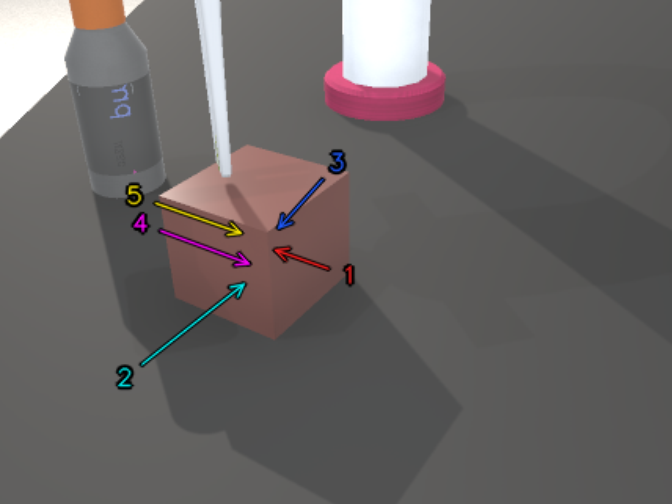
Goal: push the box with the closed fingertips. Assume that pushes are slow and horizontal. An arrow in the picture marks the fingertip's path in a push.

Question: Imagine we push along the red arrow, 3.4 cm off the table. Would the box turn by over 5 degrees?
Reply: Yes.
